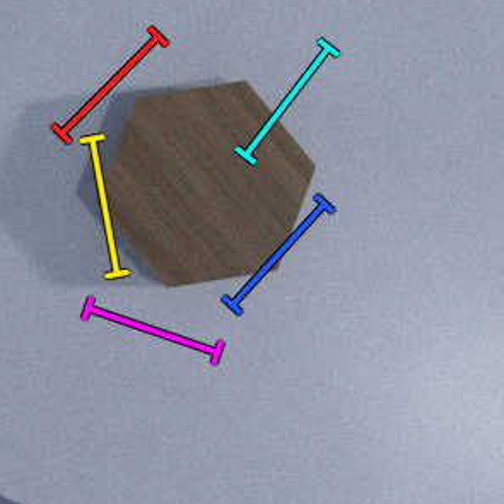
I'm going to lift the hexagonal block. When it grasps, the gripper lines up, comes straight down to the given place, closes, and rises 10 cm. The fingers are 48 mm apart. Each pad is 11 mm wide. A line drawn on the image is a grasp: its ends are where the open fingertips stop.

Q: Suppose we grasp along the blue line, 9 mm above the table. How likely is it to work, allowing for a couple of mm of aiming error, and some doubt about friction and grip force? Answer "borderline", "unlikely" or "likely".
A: unlikely
